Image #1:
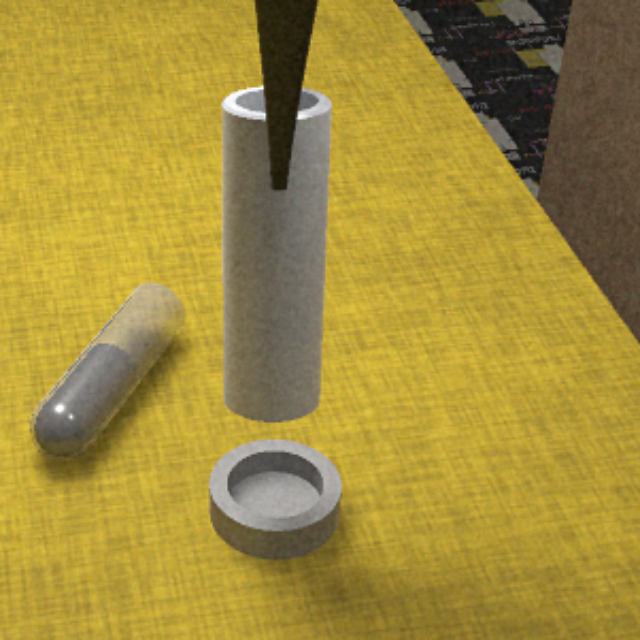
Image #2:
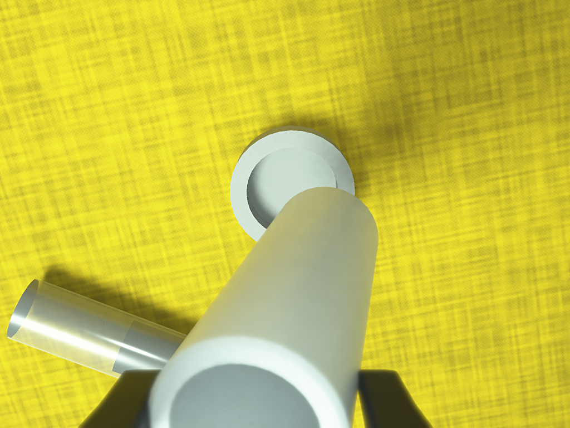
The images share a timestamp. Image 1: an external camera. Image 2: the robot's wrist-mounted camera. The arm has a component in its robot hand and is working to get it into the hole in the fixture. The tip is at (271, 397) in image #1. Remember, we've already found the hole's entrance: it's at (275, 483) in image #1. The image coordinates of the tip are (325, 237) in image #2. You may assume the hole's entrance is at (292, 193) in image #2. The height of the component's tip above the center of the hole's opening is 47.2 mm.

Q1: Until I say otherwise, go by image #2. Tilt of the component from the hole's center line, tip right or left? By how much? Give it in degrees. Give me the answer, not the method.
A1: Right, 11 degrees

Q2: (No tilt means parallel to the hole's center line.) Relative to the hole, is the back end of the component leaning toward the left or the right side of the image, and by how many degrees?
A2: Toward the left side, 11 degrees

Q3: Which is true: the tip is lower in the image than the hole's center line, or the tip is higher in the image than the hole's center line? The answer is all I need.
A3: Lower

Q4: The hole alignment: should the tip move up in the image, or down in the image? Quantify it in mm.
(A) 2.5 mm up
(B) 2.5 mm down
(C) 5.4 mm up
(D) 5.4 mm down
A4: A

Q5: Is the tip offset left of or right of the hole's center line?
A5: Right
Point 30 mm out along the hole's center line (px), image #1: (277, 419)
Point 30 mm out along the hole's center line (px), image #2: (293, 214)
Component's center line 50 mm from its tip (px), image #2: (297, 306)
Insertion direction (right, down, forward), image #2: [0.00, -0.27, 0.96]
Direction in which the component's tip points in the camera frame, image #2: [0.19, -0.27, 0.95]
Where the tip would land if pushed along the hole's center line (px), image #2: (317, 199)
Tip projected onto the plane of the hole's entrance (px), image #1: (268, 502)
